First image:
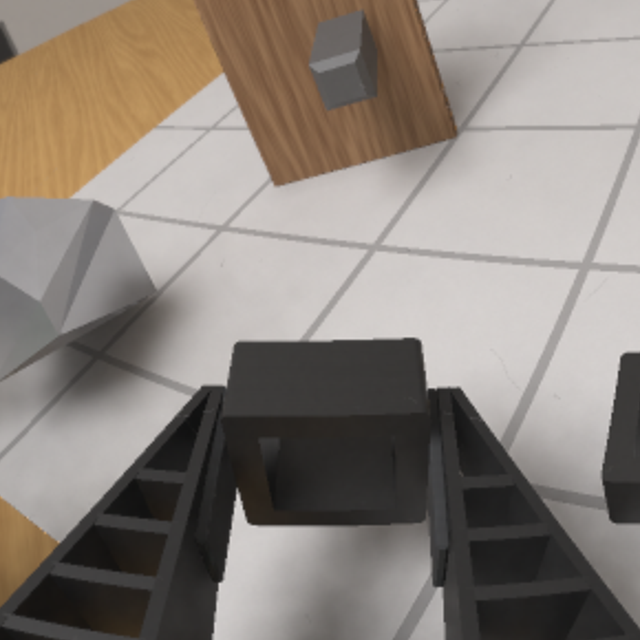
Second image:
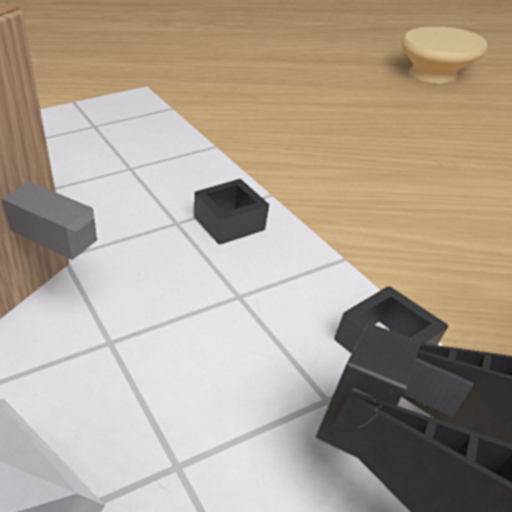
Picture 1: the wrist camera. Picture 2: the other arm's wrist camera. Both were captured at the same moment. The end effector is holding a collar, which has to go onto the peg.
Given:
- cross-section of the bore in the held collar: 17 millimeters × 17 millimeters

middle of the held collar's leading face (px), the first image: [331, 401]
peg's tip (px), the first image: [342, 84]
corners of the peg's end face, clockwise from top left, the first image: [318, 72], [354, 62], [366, 95], [330, 105]
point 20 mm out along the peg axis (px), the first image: [337, 122]
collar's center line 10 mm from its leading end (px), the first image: [331, 454]
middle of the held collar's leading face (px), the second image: [341, 378]
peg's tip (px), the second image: [87, 236]
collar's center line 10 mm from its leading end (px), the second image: [379, 394]
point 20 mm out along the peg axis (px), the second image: [135, 257]
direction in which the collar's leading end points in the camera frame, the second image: [-0.84, -0.38, 0.39]
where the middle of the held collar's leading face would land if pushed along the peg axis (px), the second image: [89, 260]
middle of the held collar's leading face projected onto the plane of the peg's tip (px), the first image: [353, 119]
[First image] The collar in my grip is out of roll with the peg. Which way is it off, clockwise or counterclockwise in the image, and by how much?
Clockwise, by 17°.
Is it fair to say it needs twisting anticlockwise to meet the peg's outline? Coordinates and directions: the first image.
Yes
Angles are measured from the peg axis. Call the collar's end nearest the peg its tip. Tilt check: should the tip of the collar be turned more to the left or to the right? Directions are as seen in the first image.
right
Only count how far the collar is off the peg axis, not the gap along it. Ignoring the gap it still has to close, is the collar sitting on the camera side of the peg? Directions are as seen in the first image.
No
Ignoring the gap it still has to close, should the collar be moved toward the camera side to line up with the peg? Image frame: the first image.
Yes
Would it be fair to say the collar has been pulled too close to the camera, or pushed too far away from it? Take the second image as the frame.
pushed
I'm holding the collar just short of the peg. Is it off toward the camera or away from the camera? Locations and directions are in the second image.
It's off away from the camera.
